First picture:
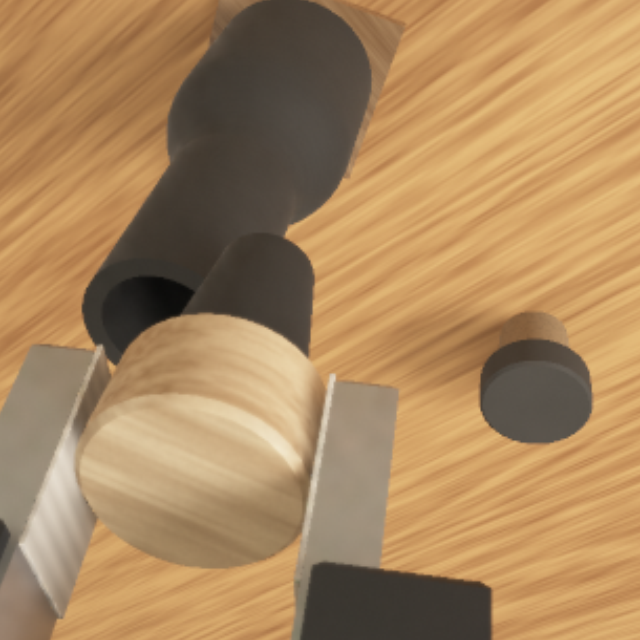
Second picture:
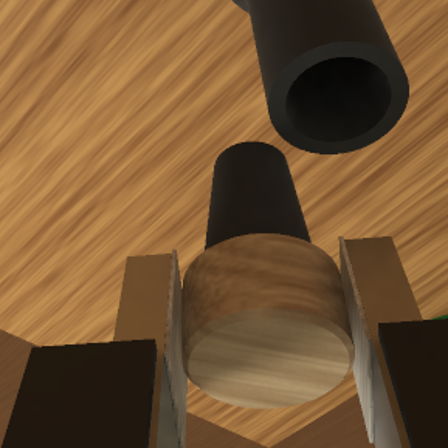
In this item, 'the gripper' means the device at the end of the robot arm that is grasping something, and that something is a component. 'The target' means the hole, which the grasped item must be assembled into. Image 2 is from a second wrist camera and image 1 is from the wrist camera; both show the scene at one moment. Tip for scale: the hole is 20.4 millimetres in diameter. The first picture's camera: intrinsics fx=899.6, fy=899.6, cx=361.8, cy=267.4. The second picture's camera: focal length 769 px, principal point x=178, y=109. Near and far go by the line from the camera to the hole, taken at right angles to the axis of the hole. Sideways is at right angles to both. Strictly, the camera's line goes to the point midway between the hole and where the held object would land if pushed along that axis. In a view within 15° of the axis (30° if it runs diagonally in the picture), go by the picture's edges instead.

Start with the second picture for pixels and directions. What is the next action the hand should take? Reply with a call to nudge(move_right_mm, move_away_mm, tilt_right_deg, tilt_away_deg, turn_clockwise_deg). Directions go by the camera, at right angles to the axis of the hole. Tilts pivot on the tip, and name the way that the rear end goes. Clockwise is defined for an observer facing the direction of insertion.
nudge(19.7, -11.6, 2, -2, 0)
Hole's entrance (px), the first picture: x=161, y=326
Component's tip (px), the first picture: x=266, y=274
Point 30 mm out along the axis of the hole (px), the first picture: x=91, y=457
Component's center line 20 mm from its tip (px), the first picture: x=239, y=354
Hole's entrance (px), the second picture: x=338, y=101
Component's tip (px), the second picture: x=250, y=168
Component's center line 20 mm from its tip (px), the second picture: x=257, y=243
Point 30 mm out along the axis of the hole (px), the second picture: x=373, y=210
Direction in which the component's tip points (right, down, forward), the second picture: [0.01, -0.63, 0.78]
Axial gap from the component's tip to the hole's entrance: 1 mm
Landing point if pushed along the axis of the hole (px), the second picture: x=250, y=165
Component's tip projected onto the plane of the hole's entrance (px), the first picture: x=267, y=271
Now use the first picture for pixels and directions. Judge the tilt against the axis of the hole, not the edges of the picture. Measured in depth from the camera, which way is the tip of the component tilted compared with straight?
Away from the camera
